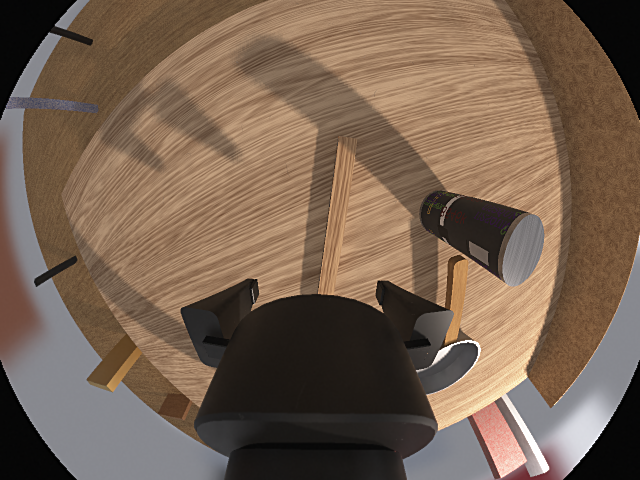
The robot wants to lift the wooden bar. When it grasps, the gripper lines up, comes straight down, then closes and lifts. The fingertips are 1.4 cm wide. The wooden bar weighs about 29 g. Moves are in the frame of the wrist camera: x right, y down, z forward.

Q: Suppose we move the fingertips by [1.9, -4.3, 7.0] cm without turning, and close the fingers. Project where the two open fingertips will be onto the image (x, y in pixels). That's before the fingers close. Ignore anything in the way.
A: [294, 232] and [376, 233]

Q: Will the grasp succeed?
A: Yes

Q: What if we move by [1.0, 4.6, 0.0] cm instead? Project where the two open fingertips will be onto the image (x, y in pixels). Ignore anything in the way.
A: [274, 342] and [384, 341]

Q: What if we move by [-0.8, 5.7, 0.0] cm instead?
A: [253, 351] and [361, 354]
